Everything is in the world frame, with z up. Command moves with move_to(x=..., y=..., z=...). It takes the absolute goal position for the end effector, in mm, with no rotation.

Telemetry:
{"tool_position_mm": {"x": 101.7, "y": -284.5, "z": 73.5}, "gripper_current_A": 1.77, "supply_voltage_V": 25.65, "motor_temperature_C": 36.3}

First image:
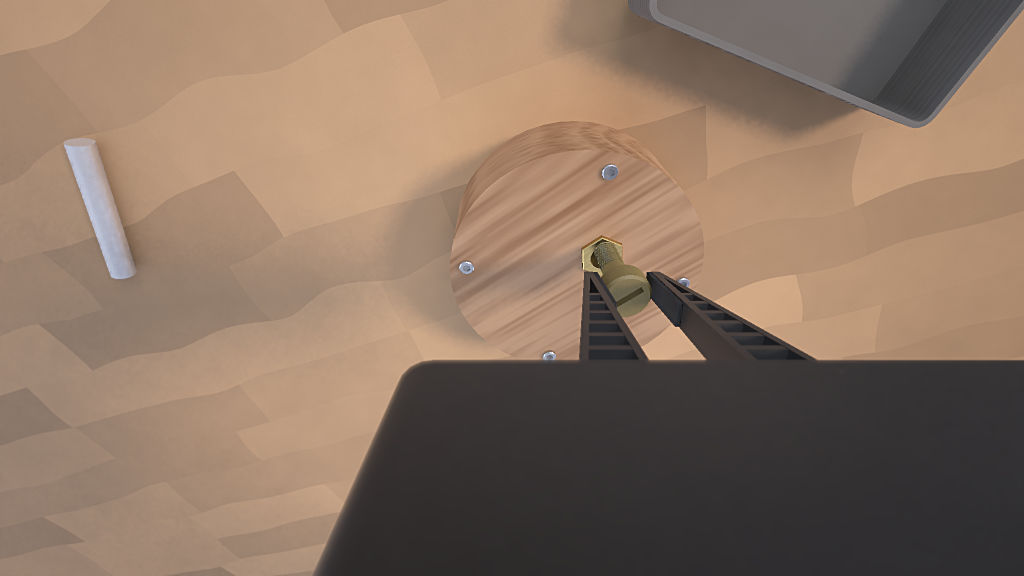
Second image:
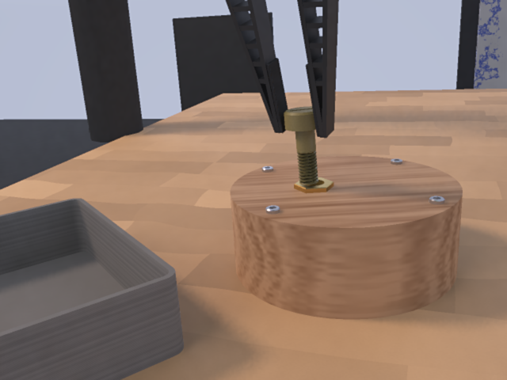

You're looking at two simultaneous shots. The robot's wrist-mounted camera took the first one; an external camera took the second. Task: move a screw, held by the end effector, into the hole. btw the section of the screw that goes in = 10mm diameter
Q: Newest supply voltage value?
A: 25.65 V
